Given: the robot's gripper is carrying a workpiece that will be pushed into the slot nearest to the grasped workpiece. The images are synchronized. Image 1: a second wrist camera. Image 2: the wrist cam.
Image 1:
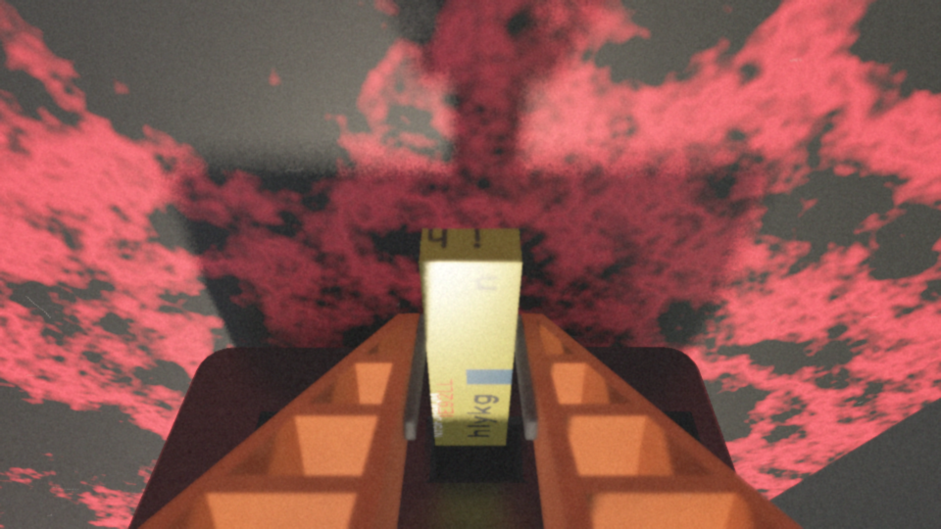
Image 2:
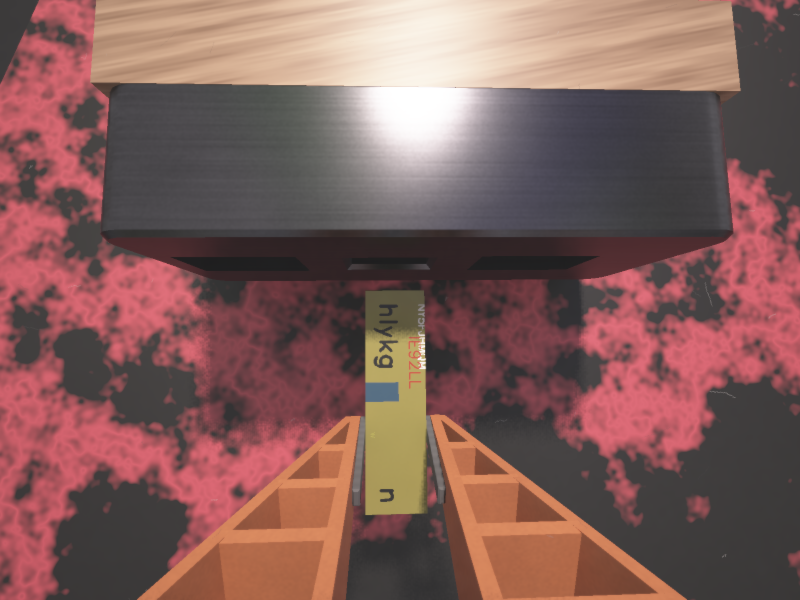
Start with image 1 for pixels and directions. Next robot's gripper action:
It's lined up and straight, so guide it straight in.
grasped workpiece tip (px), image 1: [470, 429]
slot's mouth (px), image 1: [476, 448]
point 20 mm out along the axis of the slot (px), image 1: [476, 405]
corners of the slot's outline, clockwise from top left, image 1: [432, 421], [519, 421], [523, 476], [428, 476]
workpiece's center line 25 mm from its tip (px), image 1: [470, 368]
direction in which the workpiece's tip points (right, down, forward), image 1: [0.00, 0.72, 0.69]
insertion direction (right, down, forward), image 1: [0.00, 0.72, 0.69]
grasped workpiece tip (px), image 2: [394, 292]
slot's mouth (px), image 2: [389, 264]
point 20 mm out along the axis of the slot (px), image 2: [389, 332]
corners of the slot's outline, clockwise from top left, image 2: [347, 258], [431, 258], [426, 268], [351, 268]
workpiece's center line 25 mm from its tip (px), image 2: [395, 379]
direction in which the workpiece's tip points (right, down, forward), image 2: [-0.01, -0.99, 0.10]
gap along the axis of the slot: 8.2 mm
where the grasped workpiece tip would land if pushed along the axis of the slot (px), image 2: [394, 264]
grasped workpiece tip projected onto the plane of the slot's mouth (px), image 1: [470, 445]
